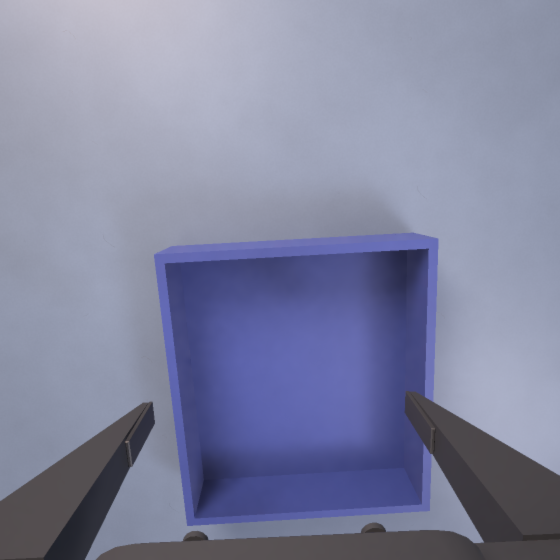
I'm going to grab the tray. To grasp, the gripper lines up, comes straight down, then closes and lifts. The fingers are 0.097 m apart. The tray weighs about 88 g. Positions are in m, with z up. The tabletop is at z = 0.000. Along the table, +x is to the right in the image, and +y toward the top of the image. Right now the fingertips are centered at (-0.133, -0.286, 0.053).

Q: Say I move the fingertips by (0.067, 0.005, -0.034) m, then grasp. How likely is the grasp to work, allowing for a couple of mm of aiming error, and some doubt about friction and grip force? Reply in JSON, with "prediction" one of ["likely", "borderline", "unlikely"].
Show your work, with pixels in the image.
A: Open fingertips: (318, 362) and (522, 354)
Their height above the table: 0.019 m
Way in: clear.
The fingers overlap it by 0.010 m from their tips.
Width at the pads: 0.003 m
Once gripped, the pads press on it head-on.
Weight: about 88 g
Center of mass: (300, 373), 0.058 m horizontally from the middle of where it's gripped
The pads can hold that.
Answer: {"prediction": "likely"}

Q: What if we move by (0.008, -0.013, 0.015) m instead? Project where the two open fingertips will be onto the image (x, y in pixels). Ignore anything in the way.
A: (167, 467) and (439, 455)

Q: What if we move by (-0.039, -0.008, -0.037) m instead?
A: (97, 386) and (298, 378)

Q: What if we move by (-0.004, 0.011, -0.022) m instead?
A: (157, 361) and (379, 353)

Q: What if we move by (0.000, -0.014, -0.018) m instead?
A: (168, 418) and (388, 409)
